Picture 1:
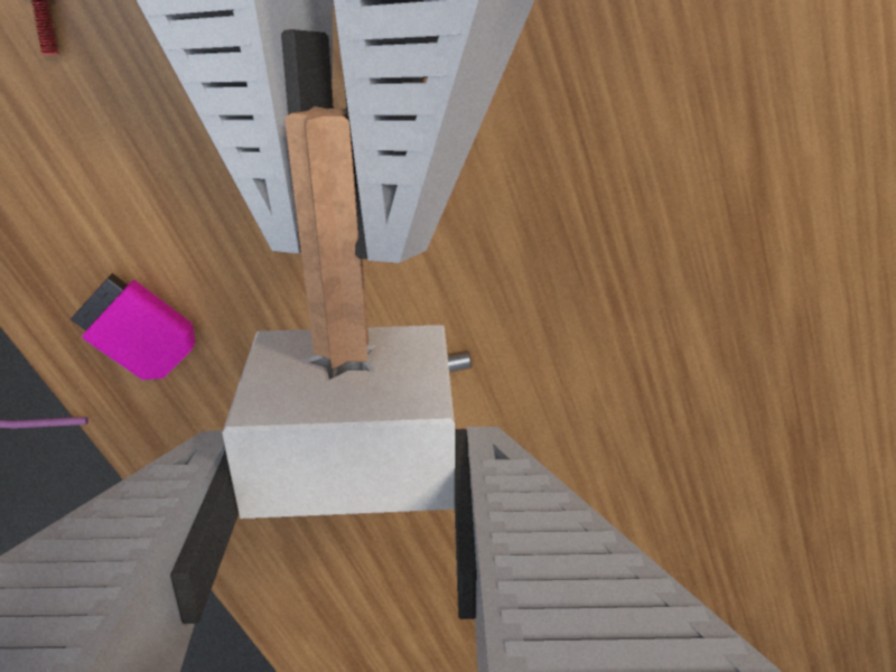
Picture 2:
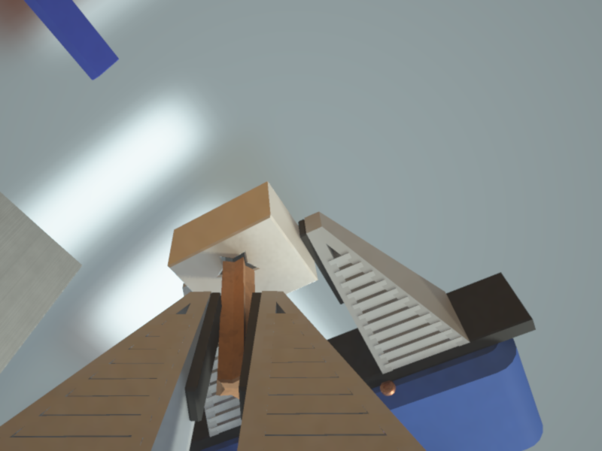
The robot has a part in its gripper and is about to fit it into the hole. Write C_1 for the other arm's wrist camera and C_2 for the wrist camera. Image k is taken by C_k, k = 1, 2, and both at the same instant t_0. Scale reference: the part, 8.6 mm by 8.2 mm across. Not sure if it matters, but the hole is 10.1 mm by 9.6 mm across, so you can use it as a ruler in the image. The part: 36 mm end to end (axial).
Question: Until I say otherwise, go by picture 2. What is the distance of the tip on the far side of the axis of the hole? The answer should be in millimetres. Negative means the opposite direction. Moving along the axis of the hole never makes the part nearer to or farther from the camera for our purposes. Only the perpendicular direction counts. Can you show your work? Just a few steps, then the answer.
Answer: Picture 2: tip at x=236, y=268, hole at x=236, y=267
Picture 1: tip at x=344, y=355, hole at x=342, y=358
Let g be the gap along the axis, d the offset away from picture 2's camera, and s the offset to the right in picture 2
s ≈ 0.1 mm
In picture 2 it looks 0.1 mm out along the axis: 0.66 g + 0.75 d = 0.1
In picture 1 it looks 0.5 mm out along the axis: 0.84 g - 0.41 d - 0.34 s = 0.5
Solving: g = 0.5 mm, d = -0.3 mm
Answer: -0.3
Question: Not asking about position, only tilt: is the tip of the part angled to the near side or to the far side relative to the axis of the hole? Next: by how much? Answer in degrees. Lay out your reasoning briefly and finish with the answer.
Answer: Tip at x=236, y=268
30 mm back along its center line: x=235, y=364
If it were straight, that would be at x=236, y=363
The difference has a component of 0.0 px to the far side
At about 3.05 px/mm, that's 0.0 / 3.05 = 0.0 mm
Its rear end leans asin(0.0 / 30) = 0° that way
Answer: 0°
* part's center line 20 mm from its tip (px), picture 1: x=332, y=231
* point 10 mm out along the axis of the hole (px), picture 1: x=337, y=300
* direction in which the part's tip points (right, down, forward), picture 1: [0.01, 0.86, 0.51]
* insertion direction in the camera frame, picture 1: [0.01, 0.86, 0.51]
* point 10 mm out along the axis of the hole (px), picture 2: x=236, y=295
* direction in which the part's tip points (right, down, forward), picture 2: [-0.09, -0.59, 0.80]
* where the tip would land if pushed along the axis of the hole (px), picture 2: x=236, y=266
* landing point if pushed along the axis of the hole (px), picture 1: x=344, y=358
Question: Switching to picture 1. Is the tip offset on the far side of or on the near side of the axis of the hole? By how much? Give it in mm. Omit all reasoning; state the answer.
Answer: 0.2 mm to the far side
